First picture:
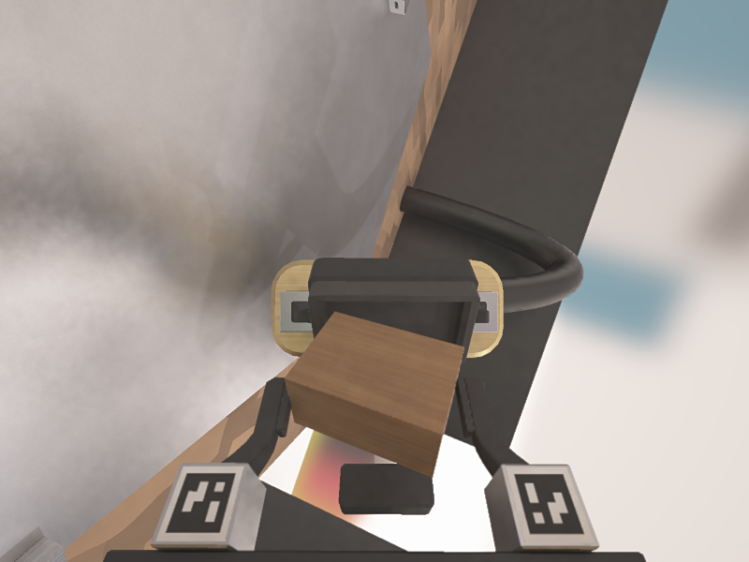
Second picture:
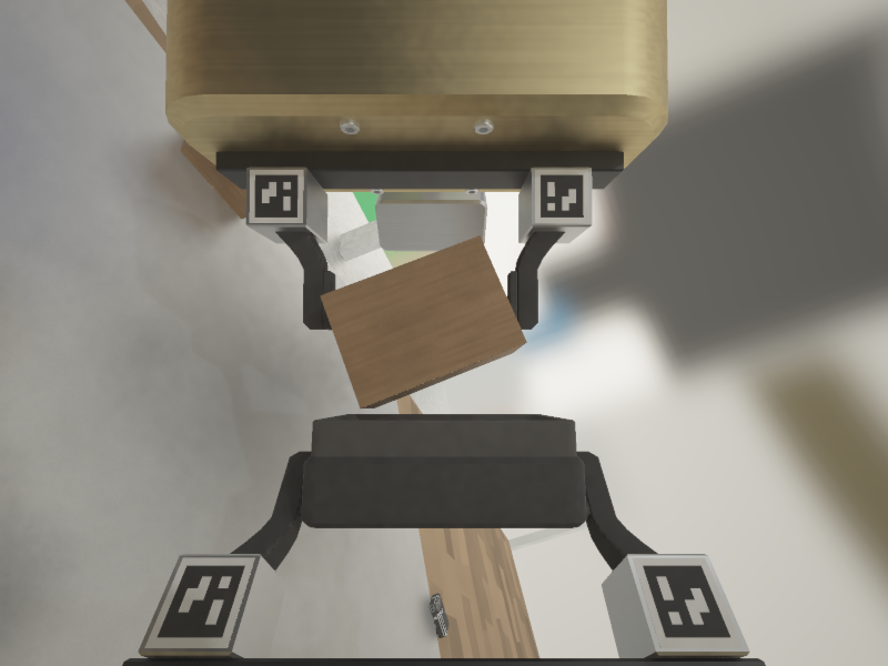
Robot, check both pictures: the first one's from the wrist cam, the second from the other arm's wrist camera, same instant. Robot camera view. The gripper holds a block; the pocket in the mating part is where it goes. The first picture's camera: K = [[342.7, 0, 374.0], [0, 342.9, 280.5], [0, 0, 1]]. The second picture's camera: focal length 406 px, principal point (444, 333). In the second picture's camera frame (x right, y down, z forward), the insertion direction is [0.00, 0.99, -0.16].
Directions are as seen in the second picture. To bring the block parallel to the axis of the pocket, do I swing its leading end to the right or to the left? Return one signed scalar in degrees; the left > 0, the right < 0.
21.6

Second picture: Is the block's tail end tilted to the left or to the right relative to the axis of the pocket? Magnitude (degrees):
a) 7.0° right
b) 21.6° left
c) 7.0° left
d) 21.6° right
b

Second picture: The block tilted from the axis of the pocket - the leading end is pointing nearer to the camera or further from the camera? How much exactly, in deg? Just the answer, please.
Nearer, 1.2°

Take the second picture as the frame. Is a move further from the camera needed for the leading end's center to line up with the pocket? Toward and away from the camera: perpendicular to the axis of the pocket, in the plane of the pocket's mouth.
No

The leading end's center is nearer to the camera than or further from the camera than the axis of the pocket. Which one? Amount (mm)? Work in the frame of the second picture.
Further, 1.8 mm

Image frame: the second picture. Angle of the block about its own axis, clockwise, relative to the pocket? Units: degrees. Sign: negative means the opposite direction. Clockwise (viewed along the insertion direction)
0.0
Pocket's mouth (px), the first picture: (392, 333)
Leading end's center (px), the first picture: (394, 350)
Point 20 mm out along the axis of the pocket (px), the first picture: (394, 374)
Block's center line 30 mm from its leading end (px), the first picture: (362, 419)
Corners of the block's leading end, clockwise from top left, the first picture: (334, 311), (464, 346), (454, 390), (338, 354)
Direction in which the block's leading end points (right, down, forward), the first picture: [0.37, -0.54, 0.76]
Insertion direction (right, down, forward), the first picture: [0.00, -0.60, 0.80]
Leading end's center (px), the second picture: (444, 378)
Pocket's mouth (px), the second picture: (444, 416)
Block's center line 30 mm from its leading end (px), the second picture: (408, 286)
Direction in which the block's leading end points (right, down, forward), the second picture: [0.37, 0.91, -0.16]
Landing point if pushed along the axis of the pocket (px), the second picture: (444, 416)
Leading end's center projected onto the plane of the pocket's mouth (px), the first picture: (393, 329)

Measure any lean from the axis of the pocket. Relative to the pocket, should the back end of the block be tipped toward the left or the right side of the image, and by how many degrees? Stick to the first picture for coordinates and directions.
Toward the right side, 21.5 degrees
